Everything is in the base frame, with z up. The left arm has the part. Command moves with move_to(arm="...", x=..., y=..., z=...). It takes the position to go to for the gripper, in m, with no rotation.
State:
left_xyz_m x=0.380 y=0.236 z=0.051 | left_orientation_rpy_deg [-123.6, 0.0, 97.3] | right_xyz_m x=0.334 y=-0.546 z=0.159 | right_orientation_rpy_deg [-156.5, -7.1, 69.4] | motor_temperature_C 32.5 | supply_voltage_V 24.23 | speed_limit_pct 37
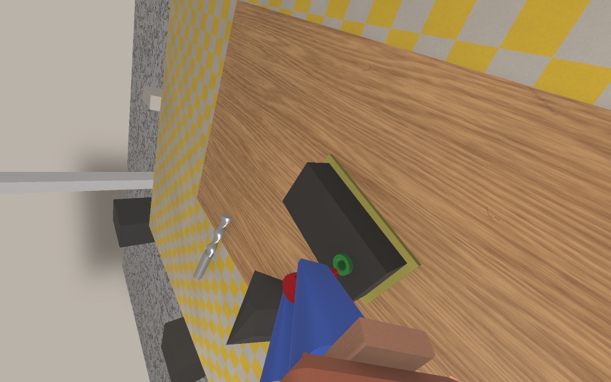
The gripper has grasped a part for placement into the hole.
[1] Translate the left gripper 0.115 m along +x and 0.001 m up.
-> move_to(arm="left", x=0.495, y=0.236, z=0.052)
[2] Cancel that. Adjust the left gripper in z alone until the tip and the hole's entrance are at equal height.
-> move_to(arm="left", x=0.380, y=0.236, z=0.043)
